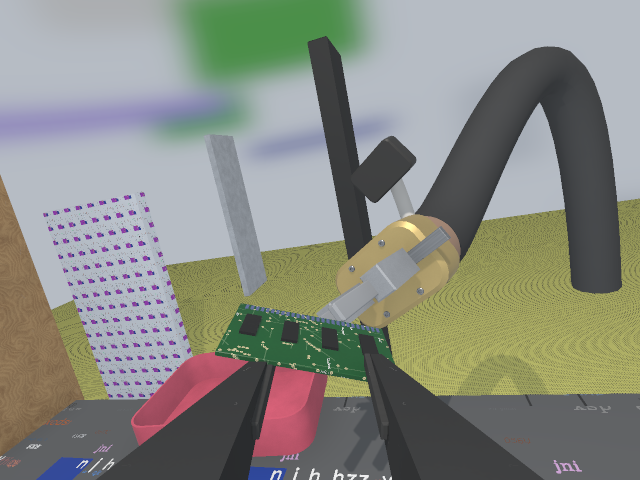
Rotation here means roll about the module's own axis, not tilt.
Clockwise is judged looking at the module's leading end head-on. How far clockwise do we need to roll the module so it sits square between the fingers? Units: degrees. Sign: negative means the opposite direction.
+11
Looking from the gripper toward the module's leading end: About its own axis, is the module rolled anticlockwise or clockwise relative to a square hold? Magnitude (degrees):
Clockwise, 11 degrees
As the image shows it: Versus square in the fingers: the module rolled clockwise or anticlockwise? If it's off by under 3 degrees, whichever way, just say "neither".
Clockwise
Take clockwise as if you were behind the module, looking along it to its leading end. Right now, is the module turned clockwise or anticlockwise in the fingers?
Clockwise
